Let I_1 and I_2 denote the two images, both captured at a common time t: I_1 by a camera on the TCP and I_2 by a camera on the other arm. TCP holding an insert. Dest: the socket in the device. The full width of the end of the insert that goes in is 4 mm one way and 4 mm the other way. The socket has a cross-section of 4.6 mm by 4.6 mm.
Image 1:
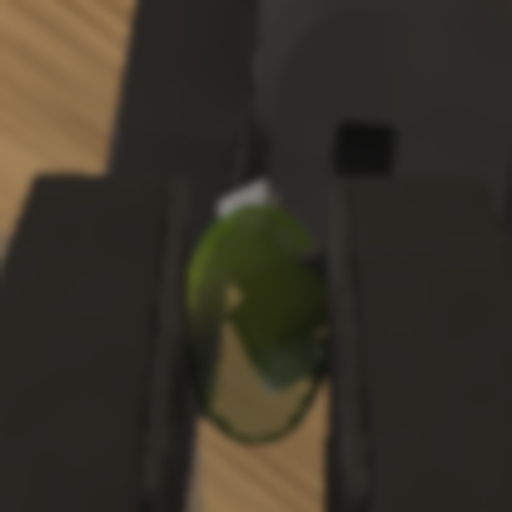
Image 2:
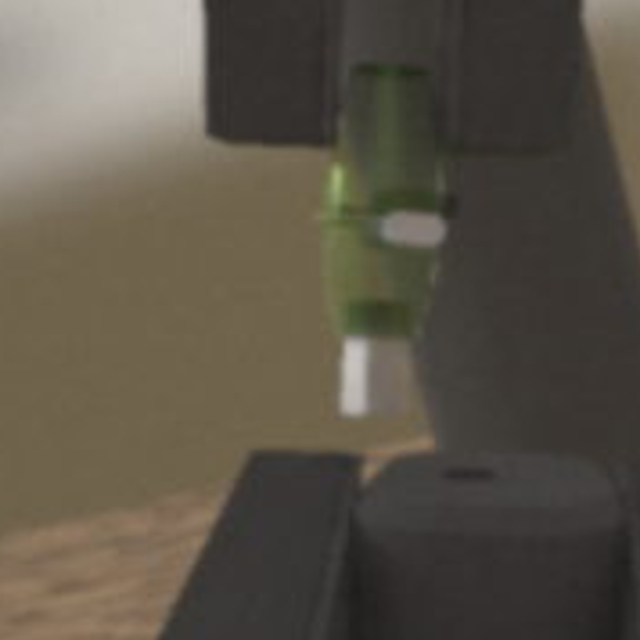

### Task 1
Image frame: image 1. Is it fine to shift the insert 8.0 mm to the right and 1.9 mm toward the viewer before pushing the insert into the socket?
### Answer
No. Swing the insert's rear end 7° away from the viewer, pivoting on its tip. Turn it 34° clockwise, as seen from its rear end. Then make that move, and slide it straight in.
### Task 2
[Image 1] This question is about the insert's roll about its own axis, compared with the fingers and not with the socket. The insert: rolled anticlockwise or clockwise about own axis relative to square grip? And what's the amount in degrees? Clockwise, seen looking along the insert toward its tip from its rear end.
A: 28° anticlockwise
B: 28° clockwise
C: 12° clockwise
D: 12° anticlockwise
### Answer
A
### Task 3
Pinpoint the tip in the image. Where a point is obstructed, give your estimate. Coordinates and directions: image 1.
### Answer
(255, 213)
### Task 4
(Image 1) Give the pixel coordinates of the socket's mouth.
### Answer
(365, 153)
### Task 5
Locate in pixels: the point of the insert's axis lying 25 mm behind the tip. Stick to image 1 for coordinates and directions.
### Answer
(257, 374)
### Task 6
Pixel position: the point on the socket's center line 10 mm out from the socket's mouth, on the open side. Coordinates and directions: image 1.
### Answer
(371, 221)
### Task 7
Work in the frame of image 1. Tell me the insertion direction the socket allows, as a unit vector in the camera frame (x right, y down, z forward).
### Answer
[-0.02, -0.27, 0.96]
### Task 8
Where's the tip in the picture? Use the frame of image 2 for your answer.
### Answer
(373, 414)
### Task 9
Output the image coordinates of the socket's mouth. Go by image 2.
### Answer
(469, 474)
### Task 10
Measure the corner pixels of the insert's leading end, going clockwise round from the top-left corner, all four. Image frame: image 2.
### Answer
(338, 413), (382, 414), (408, 416), (363, 415)
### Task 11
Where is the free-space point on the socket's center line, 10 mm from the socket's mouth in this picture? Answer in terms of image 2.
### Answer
(473, 349)
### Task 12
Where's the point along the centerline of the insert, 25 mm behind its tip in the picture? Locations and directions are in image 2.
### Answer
(389, 102)
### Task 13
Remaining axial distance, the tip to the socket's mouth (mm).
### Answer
4.9 mm
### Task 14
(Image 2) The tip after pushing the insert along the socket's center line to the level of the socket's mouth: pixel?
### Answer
(370, 478)
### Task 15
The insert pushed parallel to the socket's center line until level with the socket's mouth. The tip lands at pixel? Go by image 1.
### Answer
(256, 180)
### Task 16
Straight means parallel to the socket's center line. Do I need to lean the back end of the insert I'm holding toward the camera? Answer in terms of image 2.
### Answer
Yes.
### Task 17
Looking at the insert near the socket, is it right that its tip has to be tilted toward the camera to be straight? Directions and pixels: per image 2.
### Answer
No
